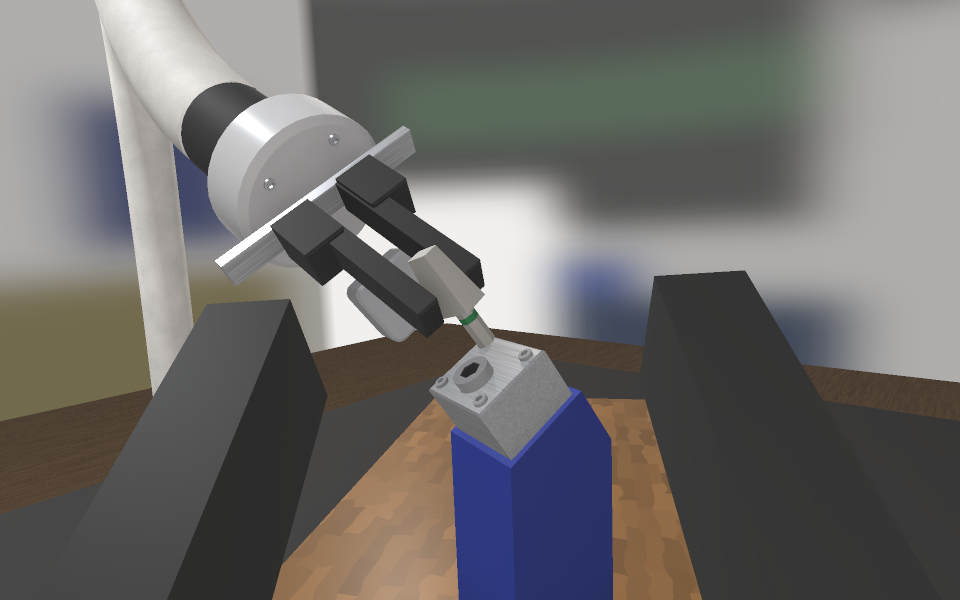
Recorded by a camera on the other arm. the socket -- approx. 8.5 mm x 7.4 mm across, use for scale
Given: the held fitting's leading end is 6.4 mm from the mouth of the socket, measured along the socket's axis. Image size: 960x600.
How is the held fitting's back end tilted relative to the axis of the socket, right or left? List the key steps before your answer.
Tip at (487,342)
30 mm back along its center line: (443,282)
If it were straight, that would be at (446,283)
The difference has a component of 2.7 px left
At about 2.66 px/mm, that's 2.7 / 2.66 = 1.0 mm
Its back end leans asin(1.0 / 30) = 2° that way, so its tip points right
=> Left
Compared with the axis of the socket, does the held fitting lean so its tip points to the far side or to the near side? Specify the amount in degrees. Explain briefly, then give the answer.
If it were straight, the held fitting would be seen about 63° from end-on
It's seen about 69° from end-on
Its back end leans 69 - 63 = 6° to the far side, so its tip points to the near side
=> Near side, 6 degrees
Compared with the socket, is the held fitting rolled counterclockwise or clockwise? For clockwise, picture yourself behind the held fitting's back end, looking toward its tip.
Counterclockwise
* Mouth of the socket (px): (469,369)
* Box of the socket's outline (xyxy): [461, 362, 478, 377]
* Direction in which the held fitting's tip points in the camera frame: [0.56, 0.77, 0.30]
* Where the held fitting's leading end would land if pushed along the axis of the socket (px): (495,354)
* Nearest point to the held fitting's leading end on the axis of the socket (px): (461,358)
